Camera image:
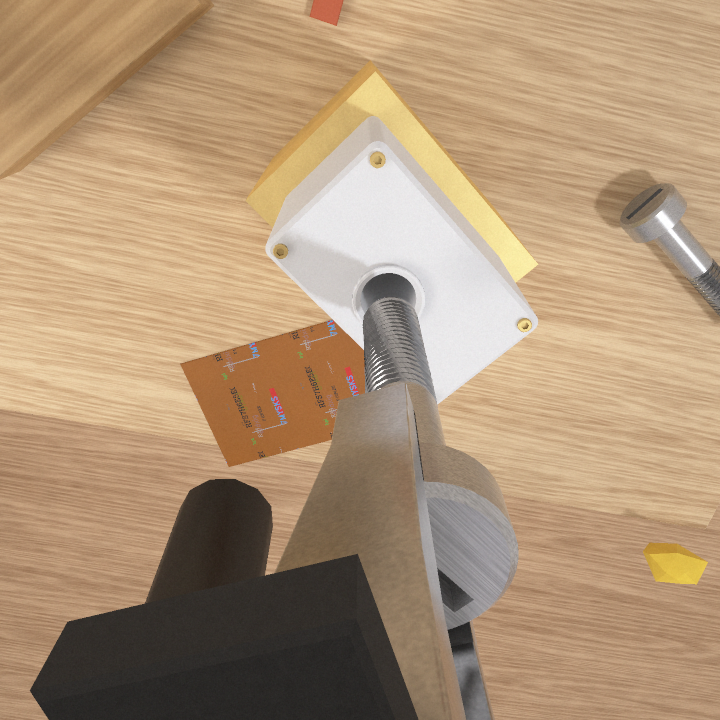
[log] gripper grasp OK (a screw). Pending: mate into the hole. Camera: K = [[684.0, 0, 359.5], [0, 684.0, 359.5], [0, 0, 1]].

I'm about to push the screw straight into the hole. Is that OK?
Yes. It's lined up and straight, so guide it straight in.
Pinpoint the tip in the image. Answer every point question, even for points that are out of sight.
(390, 321)
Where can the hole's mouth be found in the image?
(388, 301)
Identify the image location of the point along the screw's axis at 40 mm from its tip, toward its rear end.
(396, 372)
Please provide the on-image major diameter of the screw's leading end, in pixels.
51 px
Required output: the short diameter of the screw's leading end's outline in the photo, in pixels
47 px
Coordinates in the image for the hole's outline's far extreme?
(391, 327)
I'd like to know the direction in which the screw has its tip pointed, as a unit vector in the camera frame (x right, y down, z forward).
[-0.01, -0.43, 0.90]
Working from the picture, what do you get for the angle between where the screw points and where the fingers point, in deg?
3 deg
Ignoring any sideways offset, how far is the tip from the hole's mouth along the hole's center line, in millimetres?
19.4 mm
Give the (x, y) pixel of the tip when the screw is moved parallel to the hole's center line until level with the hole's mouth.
(388, 302)
